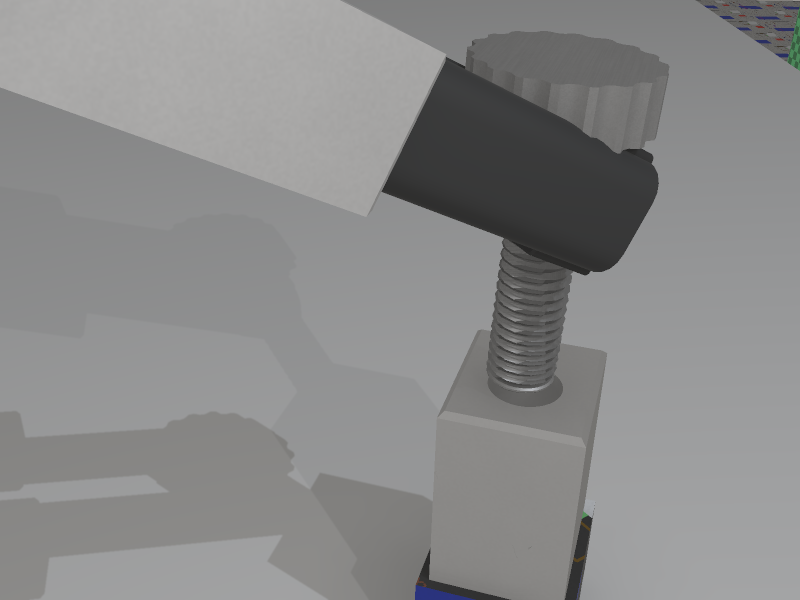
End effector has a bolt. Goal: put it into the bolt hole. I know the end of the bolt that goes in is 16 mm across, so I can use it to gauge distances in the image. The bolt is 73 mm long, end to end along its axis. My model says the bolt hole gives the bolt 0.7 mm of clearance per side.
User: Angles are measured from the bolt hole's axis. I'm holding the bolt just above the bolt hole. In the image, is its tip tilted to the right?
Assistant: No
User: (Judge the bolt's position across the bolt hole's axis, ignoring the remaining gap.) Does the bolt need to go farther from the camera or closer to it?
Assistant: Farther from the camera, by 1.0 mm.
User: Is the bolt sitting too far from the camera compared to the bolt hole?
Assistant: No
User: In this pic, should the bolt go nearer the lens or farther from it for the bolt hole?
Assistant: Farther
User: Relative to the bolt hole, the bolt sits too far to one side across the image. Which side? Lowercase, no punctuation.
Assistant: left
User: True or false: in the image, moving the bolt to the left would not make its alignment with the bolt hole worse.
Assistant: False
